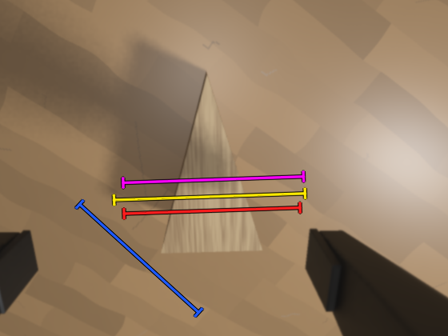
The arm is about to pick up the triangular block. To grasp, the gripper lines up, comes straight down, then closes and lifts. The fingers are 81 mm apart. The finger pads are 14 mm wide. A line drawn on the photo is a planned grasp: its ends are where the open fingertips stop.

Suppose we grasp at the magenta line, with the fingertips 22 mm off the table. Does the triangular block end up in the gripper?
Yes.
